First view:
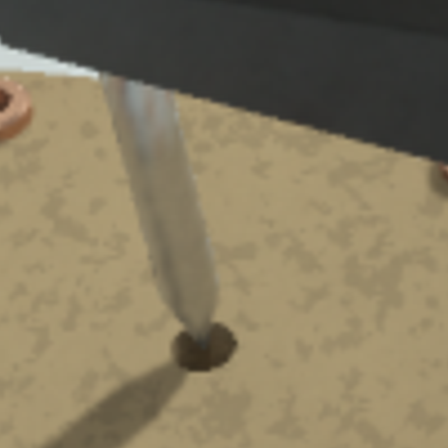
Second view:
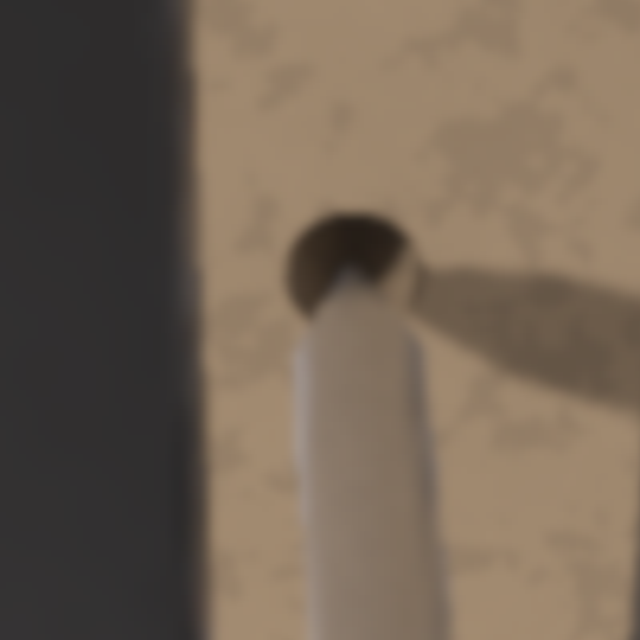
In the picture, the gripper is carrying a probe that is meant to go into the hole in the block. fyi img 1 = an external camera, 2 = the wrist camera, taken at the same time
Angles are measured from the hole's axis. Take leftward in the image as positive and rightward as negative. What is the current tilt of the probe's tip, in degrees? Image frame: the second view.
2°
